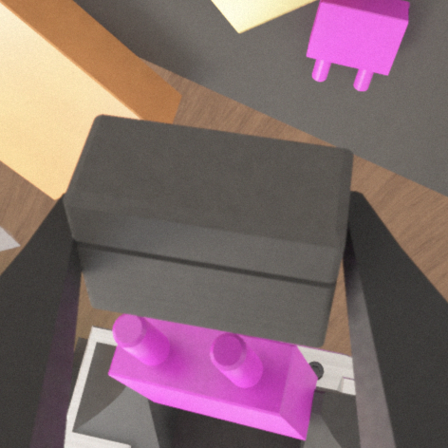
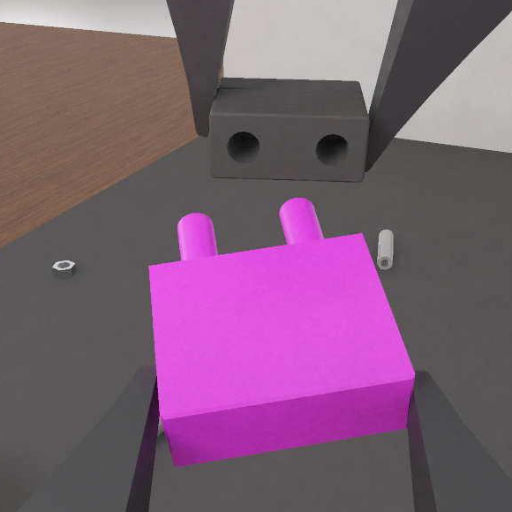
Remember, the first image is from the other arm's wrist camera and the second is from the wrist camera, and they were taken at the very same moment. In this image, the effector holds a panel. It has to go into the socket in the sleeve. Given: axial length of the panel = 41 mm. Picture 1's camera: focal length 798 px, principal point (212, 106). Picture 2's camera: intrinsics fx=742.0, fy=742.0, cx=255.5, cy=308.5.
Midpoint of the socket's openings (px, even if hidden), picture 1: (213, 283)
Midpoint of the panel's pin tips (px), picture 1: (176, 339)
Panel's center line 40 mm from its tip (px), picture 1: (234, 389)
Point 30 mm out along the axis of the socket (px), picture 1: (216, 379)
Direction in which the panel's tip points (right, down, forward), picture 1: [-0.24, -0.49, -0.84]
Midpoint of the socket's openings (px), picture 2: (287, 148)
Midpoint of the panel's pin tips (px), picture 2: (245, 216)
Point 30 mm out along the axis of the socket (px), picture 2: (286, 220)
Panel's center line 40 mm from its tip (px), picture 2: (290, 420)
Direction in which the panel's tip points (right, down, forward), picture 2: [-0.15, -0.72, 0.68]
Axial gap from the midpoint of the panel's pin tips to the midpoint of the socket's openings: 24 mm
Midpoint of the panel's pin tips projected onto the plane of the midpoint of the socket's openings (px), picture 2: (252, 160)
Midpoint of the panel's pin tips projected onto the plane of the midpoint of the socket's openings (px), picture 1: (168, 257)
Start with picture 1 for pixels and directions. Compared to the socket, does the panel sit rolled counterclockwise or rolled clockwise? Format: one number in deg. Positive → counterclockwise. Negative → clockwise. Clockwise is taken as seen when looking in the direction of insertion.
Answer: 5.6
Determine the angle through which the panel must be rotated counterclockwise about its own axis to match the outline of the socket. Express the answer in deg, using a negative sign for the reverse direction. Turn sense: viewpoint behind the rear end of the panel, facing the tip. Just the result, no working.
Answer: -5.6
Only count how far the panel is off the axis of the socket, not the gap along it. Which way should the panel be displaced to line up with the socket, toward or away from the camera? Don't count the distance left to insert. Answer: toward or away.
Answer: toward
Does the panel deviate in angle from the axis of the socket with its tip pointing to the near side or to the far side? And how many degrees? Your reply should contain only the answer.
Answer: Near side, 10.1°
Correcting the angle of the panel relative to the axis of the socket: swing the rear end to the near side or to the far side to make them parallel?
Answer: Near side
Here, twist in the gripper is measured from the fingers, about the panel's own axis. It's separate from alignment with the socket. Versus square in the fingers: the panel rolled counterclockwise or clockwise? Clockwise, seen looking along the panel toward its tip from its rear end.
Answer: Counterclockwise
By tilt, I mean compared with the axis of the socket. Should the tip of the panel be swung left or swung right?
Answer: It should be swung right.
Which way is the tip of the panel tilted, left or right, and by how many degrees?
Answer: Left, 14.2 degrees
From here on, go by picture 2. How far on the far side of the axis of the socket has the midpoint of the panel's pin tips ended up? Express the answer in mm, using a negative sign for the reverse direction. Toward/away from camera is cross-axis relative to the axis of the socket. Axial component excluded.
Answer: 3
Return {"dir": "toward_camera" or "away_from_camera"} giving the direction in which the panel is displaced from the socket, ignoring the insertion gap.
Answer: {"dir": "away_from_camera"}
